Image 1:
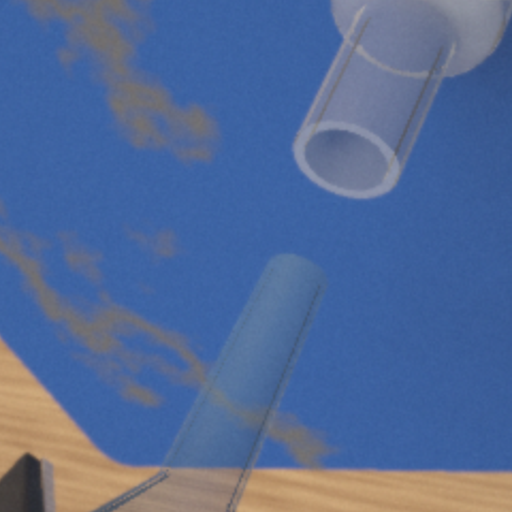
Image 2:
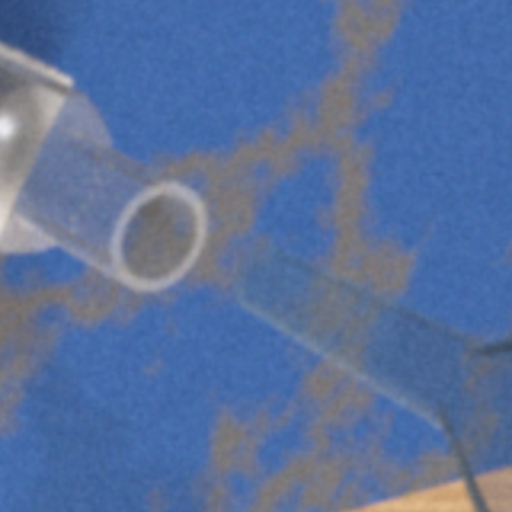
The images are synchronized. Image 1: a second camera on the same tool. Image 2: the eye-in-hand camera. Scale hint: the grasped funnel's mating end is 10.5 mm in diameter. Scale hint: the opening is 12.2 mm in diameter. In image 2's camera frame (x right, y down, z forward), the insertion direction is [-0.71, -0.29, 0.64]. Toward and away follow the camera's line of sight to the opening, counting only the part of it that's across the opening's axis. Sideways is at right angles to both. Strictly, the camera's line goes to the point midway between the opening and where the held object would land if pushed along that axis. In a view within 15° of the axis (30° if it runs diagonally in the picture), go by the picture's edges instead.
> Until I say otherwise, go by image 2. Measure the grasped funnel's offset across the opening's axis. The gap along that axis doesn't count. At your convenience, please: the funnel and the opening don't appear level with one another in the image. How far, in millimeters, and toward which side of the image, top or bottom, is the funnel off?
Toward the top, 1.6 mm
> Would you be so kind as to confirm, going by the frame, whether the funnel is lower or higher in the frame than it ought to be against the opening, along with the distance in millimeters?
Higher, 1.6 mm
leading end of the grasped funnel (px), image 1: [297, 274]
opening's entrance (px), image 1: [345, 160]
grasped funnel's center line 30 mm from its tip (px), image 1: [212, 456]
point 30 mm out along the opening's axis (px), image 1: [268, 326]
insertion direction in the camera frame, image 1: [0.45, -0.79, 0.42]
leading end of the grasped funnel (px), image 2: [260, 277]
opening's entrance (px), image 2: [160, 237]
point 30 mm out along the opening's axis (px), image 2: [308, 318]
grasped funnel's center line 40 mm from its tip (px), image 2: [500, 405]
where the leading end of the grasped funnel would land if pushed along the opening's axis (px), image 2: [165, 226]
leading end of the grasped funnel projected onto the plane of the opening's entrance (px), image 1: [346, 168]
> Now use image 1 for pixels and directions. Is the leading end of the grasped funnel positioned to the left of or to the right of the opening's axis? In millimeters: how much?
right, 0.6 mm
